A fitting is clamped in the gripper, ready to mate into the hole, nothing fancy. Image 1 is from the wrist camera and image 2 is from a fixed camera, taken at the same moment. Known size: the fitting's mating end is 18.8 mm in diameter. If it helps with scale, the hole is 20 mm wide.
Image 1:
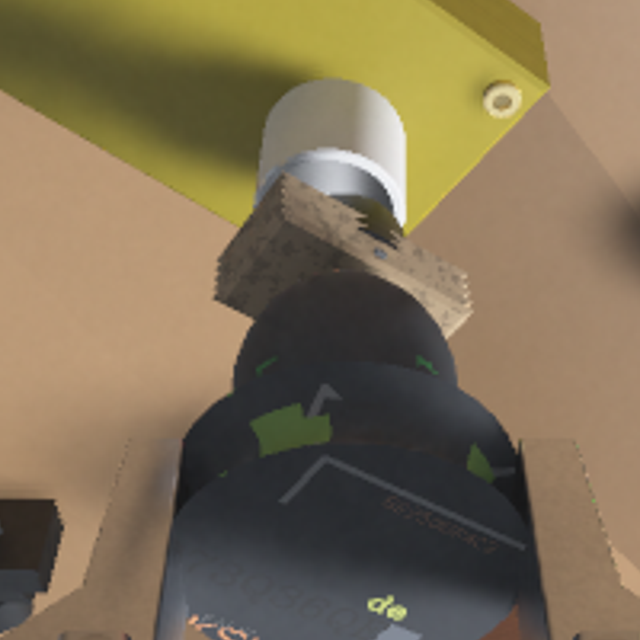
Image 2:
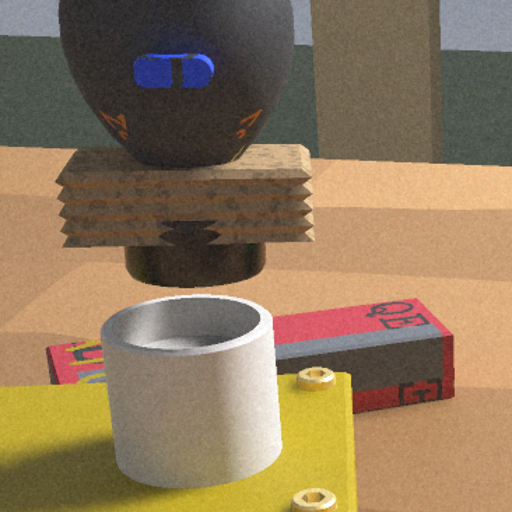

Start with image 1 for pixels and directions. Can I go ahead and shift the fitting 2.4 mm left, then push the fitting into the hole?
No. Swing the fitting's rear end 2° left and 2° to the far side, pivoting on its tip. Then make that move, and slide it straight in.

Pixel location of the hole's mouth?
(328, 215)

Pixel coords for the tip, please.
(343, 243)

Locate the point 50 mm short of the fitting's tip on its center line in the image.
(346, 493)

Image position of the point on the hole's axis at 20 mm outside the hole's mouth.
(322, 300)

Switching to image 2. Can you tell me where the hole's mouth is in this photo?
(187, 321)

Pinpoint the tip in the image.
(197, 269)

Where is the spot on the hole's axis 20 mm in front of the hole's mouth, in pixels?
(172, 180)

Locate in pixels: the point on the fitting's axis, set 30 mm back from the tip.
(180, 45)

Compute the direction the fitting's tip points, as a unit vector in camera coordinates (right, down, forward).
[-0.02, 0.93, 0.37]

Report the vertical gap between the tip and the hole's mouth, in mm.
7.1 mm

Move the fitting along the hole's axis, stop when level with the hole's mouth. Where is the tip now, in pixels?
(201, 317)

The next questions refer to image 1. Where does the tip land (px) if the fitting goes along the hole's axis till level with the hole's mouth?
(344, 214)
